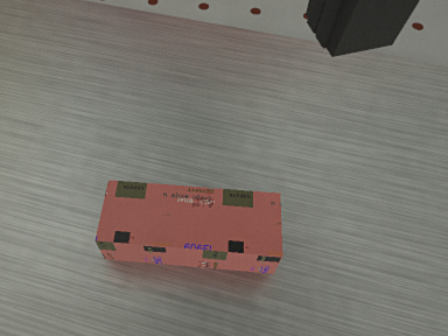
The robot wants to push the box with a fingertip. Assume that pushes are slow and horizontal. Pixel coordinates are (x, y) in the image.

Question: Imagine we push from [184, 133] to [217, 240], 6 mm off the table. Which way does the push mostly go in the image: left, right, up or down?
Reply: down

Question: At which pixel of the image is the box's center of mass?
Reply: [190, 226]

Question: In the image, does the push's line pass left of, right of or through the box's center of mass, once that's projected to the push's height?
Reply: Right of it

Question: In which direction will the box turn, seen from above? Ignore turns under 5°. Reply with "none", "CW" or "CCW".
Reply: CW
